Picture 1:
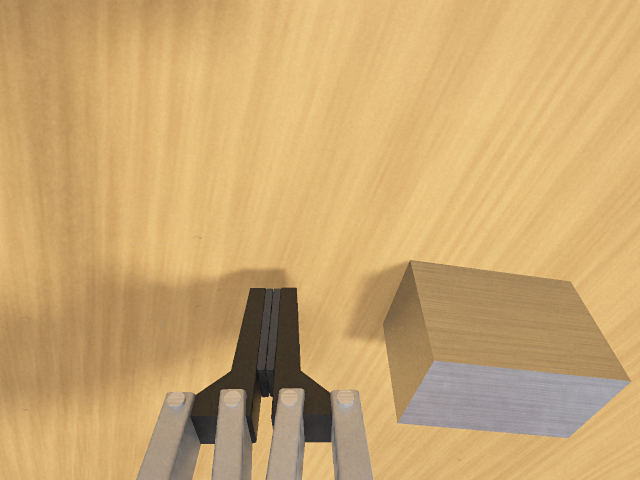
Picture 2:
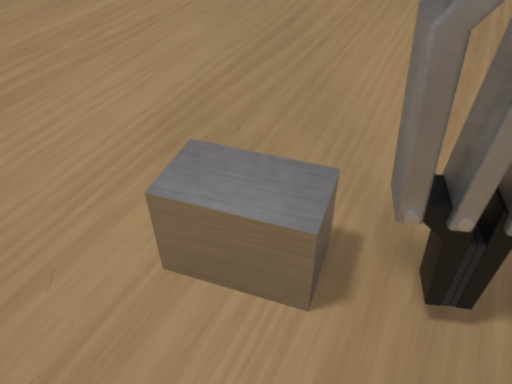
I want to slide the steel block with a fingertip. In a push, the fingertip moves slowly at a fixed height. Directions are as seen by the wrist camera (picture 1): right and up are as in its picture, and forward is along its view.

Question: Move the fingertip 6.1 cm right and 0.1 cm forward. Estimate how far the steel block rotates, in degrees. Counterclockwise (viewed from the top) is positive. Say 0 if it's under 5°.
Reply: -9
